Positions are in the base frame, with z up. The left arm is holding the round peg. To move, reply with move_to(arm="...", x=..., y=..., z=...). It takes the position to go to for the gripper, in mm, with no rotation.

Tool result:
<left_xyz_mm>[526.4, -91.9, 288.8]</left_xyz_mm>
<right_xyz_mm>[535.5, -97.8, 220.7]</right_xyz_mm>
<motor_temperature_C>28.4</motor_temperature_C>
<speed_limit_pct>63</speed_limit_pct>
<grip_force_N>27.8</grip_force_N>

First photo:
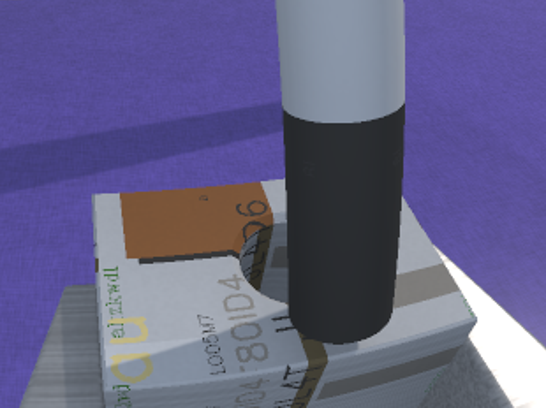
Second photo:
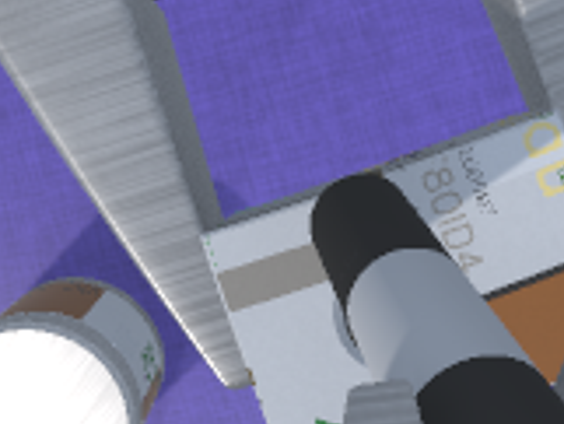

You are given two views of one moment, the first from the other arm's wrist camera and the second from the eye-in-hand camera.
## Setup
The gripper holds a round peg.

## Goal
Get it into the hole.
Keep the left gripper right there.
move_to(arm="left", x=526.4, y=-91.9, z=288.8)
